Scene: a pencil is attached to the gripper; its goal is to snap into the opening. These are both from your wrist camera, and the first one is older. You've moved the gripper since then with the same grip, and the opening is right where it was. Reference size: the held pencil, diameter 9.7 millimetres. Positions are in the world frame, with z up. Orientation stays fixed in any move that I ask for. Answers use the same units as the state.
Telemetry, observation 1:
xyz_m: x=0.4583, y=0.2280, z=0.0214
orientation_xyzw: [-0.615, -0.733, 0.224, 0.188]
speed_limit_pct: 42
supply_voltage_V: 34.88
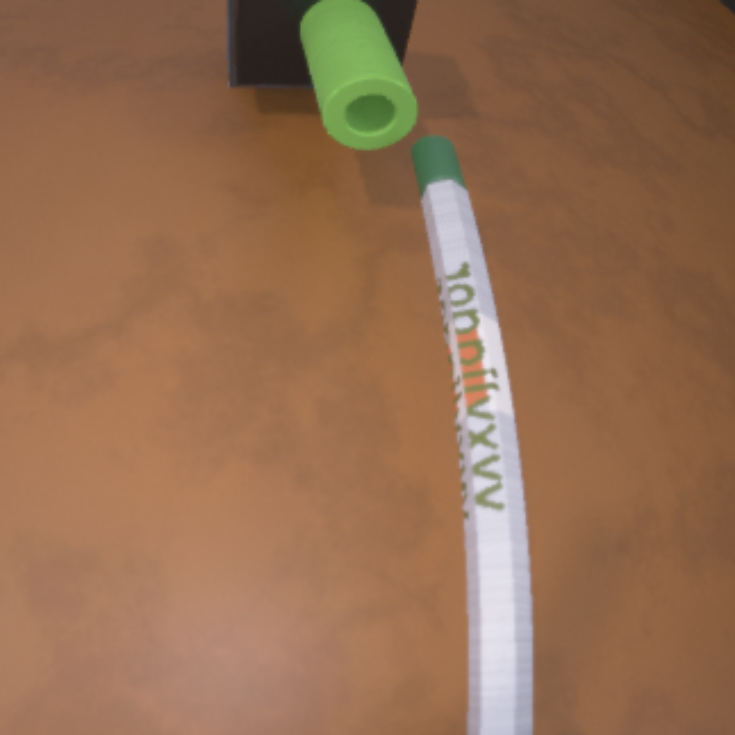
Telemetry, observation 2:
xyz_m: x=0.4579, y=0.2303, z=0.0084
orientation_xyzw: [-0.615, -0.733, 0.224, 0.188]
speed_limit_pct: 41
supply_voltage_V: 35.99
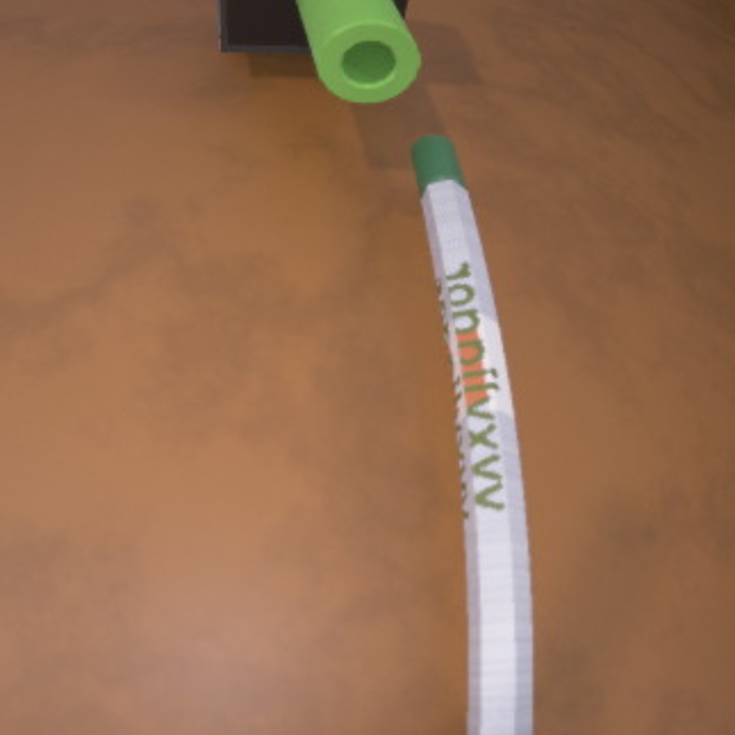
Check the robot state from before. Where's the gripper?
x=0.4579, y=0.2303, z=0.0084

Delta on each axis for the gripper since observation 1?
x=-0.0004, y=0.0023, z=-0.0130
